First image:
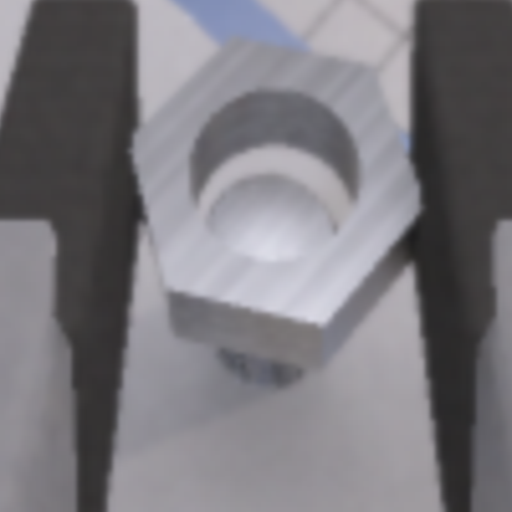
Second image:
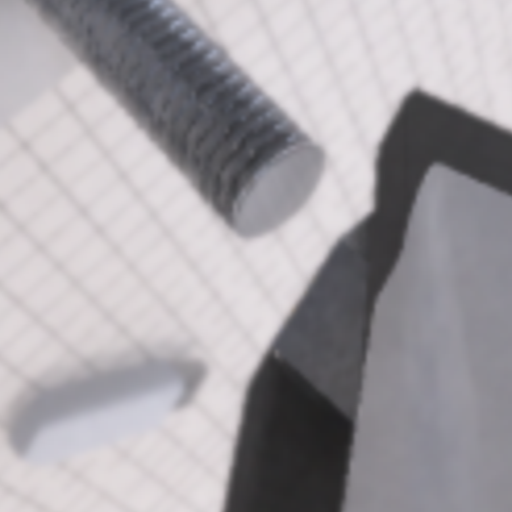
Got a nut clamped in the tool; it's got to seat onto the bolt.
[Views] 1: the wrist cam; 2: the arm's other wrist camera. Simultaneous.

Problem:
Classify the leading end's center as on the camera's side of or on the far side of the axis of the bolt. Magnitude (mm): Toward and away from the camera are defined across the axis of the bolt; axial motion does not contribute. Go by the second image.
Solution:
0 mm

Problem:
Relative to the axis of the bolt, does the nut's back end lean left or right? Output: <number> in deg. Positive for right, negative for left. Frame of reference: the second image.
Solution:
+5

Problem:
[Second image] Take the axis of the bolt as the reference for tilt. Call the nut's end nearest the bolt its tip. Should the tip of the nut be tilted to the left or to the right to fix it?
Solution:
The tip should be tilted to the right.

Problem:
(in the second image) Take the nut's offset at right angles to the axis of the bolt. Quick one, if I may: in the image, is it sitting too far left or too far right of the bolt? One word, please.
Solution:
left

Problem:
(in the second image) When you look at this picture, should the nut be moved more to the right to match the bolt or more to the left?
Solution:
right

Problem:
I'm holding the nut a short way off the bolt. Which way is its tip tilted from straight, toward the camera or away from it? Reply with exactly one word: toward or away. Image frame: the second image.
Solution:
toward

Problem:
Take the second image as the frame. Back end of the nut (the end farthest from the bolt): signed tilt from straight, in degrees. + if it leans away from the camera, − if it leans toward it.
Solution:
7°
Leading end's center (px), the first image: (274, 225)
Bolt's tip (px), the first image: (268, 245)
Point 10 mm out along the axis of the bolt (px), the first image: (269, 212)
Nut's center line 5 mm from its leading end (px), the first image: (274, 194)
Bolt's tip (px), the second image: (282, 193)
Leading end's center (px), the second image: (347, 275)
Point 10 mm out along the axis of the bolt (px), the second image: (363, 278)
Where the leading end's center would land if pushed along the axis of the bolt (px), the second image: (275, 198)
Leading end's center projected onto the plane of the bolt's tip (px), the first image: (273, 254)

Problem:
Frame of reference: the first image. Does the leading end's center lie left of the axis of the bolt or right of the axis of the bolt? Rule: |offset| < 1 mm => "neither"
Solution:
neither
